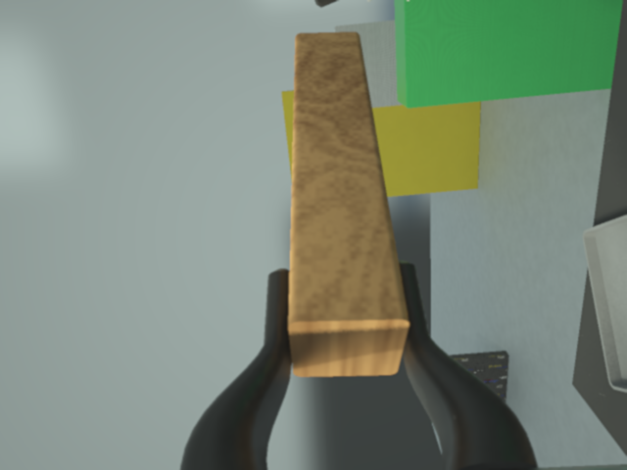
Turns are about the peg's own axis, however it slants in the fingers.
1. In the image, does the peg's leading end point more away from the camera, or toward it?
away
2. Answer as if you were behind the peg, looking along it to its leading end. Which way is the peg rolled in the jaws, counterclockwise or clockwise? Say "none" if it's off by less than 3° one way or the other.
clockwise
